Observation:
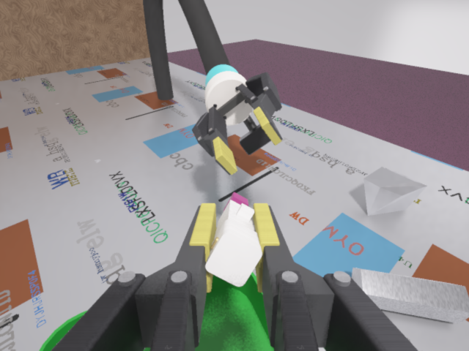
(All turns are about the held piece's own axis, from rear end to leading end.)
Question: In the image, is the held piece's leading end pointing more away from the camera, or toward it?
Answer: away
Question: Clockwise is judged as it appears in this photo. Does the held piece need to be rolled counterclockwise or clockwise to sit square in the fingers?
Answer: counterclockwise
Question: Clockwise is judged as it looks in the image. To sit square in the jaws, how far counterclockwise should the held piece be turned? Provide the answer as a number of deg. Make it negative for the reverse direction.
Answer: 29
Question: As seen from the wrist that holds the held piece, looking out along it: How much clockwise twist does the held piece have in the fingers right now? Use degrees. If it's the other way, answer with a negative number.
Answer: 29
